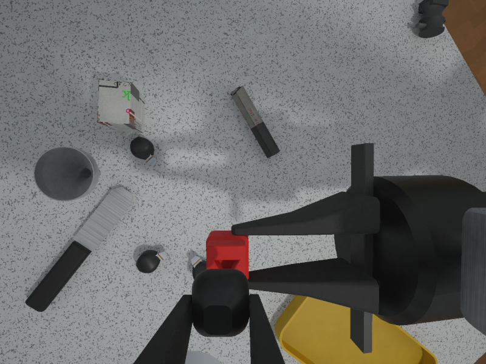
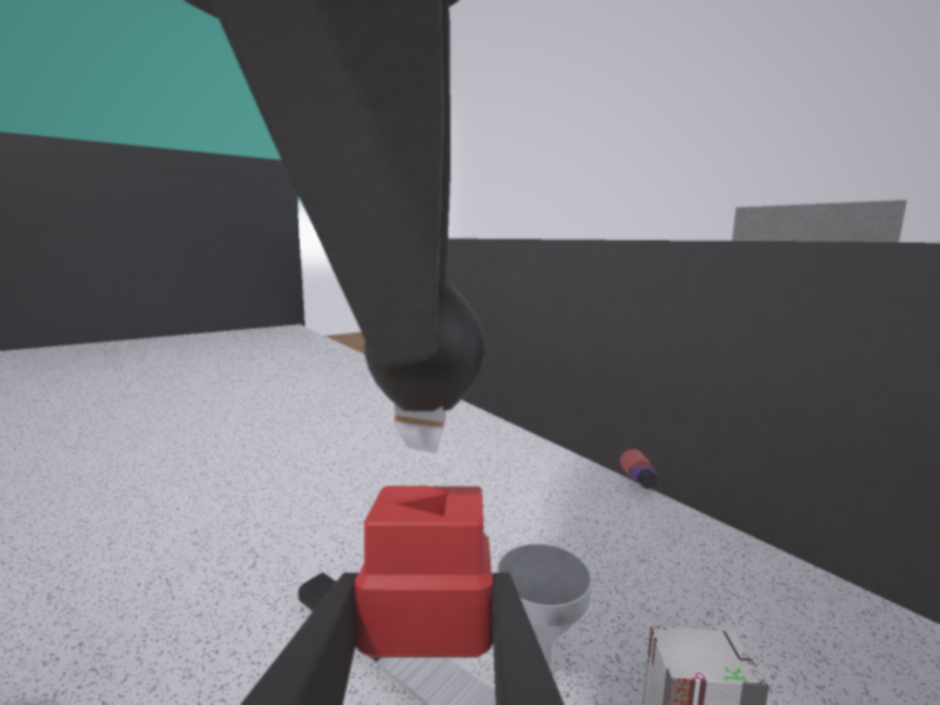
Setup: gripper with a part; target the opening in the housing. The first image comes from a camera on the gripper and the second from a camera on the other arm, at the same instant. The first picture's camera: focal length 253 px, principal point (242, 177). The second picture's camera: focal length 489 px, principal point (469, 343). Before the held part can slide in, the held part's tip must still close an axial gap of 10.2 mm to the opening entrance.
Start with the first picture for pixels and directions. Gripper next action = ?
It's lined up and straight, so push it straight in.
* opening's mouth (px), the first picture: (226, 267)
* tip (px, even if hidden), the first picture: (224, 277)
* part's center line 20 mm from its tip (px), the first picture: (220, 302)
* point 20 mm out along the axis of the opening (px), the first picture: (222, 288)
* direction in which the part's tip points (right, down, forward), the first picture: [0.00, -0.04, 1.00]
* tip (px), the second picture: (427, 448)
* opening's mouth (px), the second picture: (427, 502)
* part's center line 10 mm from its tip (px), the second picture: (427, 395)
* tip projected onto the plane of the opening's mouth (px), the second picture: (427, 502)
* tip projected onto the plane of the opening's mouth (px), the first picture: (226, 267)
